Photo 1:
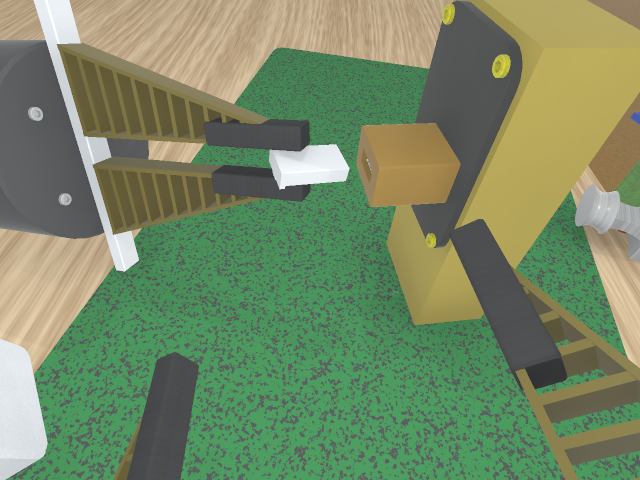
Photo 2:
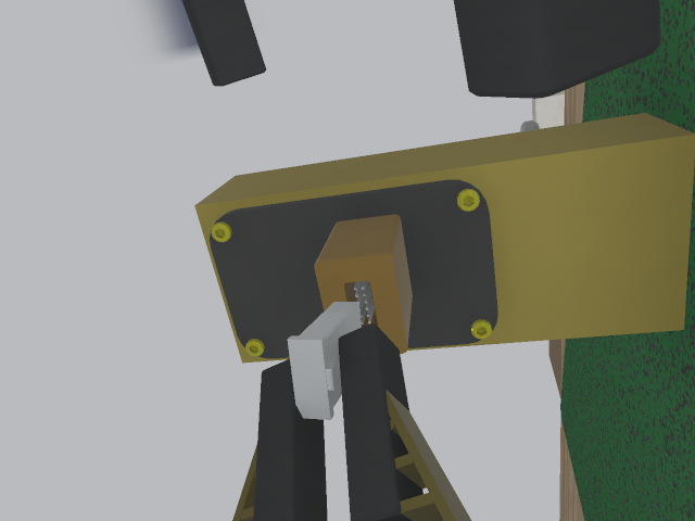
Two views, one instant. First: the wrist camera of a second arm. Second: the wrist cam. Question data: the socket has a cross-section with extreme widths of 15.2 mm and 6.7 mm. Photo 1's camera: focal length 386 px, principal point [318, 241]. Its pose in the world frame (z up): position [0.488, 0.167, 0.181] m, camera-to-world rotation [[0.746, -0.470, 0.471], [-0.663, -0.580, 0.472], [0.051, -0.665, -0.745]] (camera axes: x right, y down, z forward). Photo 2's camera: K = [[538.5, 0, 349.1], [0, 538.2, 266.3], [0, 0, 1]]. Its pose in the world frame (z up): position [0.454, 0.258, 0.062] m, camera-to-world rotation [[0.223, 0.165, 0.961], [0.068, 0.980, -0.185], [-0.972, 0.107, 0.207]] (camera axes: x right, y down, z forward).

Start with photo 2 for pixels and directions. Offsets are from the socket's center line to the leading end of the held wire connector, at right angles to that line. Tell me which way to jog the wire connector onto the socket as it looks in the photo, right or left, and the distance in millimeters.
Right, 1.5 millimeters
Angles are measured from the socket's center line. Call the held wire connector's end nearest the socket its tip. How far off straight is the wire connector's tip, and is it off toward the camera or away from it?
7.0°, away from the camera
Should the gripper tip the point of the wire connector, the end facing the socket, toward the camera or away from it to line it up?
Toward the camera
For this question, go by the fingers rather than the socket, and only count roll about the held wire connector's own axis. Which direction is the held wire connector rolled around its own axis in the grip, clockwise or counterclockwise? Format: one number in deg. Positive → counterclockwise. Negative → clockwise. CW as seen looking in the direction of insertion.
-22.9
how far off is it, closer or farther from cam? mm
farther, 1.2 mm
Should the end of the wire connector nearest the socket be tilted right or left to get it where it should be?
left
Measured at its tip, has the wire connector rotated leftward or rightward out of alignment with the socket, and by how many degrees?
Rightward, 10.3°
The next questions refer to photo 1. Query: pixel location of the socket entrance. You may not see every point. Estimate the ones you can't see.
[366, 165]
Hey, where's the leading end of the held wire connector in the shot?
[341, 162]
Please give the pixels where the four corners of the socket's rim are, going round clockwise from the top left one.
[363, 147], [372, 171], [369, 185], [361, 161]
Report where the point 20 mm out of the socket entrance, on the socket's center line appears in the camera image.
[316, 168]
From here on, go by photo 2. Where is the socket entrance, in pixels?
[361, 308]
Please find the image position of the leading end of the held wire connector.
[349, 331]
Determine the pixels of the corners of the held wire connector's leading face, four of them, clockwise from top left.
[333, 301], [359, 301], [365, 361], [339, 360]
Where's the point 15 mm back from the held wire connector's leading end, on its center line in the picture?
[328, 356]
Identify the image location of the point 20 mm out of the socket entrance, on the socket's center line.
[350, 351]
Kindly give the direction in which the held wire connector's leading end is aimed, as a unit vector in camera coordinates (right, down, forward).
[0.29, -0.24, 0.93]
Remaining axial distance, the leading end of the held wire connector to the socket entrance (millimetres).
10.2 mm
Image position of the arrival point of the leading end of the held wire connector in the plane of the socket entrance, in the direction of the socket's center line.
[355, 311]
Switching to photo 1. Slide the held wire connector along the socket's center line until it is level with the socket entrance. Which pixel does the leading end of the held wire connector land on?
[366, 161]
